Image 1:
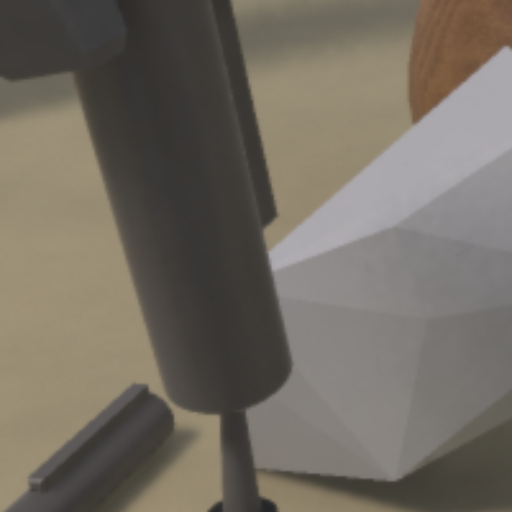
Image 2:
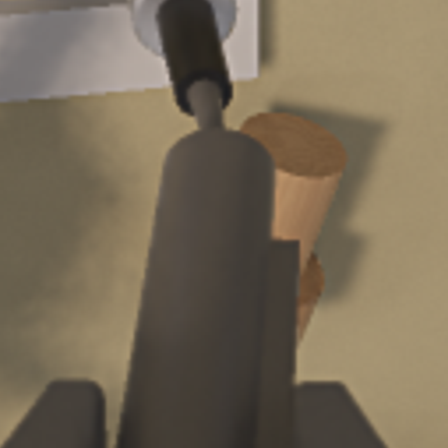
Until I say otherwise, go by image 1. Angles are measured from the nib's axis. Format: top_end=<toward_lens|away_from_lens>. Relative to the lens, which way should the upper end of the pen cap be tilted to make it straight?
top_end=away_from_lens
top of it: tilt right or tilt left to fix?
right
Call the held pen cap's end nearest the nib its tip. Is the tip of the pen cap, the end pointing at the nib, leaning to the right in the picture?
Yes
